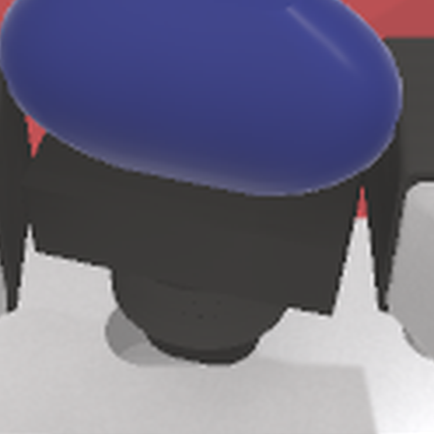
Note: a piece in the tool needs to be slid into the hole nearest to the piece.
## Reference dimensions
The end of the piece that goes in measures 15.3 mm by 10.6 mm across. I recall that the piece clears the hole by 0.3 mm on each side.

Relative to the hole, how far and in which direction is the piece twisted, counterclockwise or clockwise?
It's twisted 15° clockwise.
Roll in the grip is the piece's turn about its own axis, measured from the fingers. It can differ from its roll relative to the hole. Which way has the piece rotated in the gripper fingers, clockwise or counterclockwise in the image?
Clockwise
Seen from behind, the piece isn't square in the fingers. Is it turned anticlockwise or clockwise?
clockwise
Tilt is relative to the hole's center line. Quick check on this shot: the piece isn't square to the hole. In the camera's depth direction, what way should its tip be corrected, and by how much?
Toward the camera, 4°
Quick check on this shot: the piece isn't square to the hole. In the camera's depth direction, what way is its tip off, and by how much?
Away from the camera, 4°
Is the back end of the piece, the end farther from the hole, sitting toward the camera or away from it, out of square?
Toward the camera
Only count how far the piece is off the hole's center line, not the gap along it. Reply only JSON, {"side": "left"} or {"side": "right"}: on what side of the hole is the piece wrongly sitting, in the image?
{"side": "right"}
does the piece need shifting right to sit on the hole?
no
